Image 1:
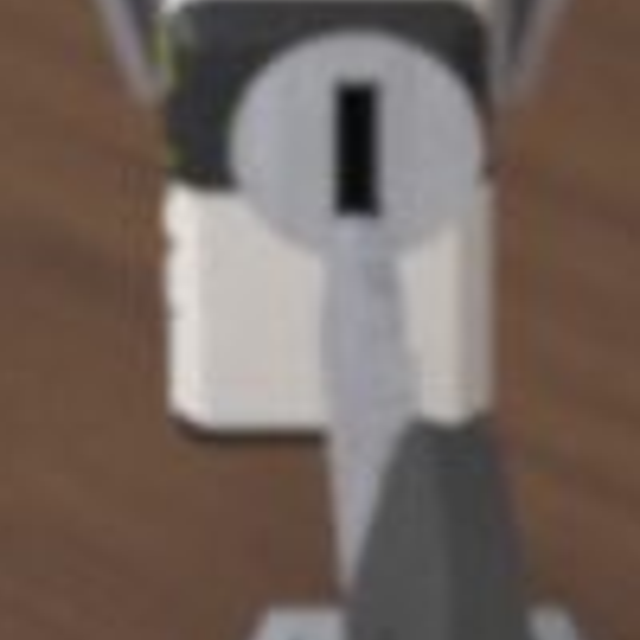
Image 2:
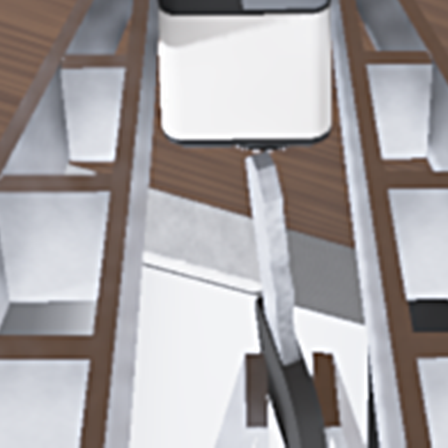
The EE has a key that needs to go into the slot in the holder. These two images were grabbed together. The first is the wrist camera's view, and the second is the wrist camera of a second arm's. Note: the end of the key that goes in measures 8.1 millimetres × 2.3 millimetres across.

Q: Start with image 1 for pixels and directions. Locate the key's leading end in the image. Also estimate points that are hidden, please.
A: (354, 243)

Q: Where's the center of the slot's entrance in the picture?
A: (357, 150)

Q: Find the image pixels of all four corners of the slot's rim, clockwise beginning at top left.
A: (331, 80), (380, 79), (382, 218), (334, 219)

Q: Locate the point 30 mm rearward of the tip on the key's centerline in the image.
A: (401, 589)

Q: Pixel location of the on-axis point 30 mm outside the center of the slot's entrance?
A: (347, 433)

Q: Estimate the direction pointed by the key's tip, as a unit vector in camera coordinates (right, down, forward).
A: [-0.06, -0.35, 0.94]

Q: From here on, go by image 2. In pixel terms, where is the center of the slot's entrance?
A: (261, 105)

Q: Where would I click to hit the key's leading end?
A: (262, 160)

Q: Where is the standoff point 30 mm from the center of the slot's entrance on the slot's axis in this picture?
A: (266, 318)

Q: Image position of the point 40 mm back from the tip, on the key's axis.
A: (293, 414)

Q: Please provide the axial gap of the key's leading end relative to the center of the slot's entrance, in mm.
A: 8.6 mm

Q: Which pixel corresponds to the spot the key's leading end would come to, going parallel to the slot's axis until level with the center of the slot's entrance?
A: (261, 97)

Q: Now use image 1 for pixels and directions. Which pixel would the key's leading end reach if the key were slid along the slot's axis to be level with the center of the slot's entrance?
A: (356, 171)

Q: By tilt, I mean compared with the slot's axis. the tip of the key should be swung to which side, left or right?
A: right

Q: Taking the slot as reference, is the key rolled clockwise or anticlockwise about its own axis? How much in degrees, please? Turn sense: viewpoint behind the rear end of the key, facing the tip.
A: clockwise, 16.0°

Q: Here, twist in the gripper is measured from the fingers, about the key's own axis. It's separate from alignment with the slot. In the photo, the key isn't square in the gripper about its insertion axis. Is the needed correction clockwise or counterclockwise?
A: Counterclockwise

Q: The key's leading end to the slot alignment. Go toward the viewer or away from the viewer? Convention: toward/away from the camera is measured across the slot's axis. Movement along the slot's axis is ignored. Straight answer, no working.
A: toward

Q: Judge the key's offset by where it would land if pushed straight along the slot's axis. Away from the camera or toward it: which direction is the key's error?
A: Away from the camera.

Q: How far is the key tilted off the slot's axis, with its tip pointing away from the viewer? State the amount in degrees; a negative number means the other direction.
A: -2.2

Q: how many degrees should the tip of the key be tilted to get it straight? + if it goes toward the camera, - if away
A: -2.2°
